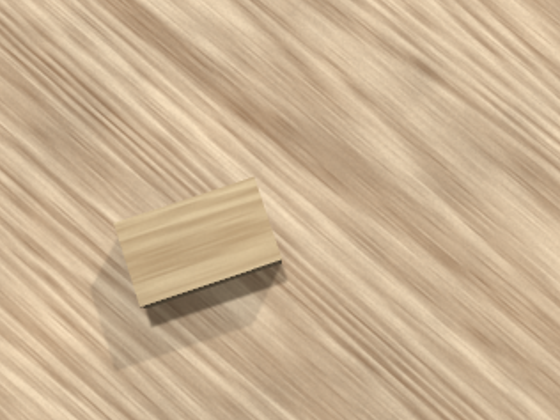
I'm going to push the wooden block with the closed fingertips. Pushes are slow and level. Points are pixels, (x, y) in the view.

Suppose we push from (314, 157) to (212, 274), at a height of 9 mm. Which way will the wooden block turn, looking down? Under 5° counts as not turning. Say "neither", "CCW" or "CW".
CW
